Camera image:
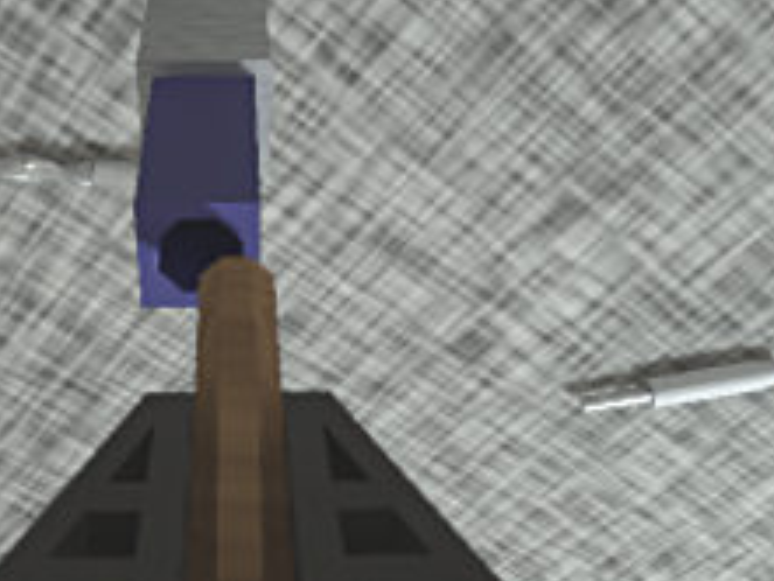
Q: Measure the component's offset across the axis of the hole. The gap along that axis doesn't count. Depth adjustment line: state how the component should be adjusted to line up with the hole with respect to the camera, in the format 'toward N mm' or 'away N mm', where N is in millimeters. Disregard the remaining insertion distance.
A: toward 1.5 mm
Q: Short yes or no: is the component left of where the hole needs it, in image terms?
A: No
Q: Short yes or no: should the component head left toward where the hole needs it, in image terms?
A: Yes
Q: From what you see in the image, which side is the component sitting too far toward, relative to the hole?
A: The right
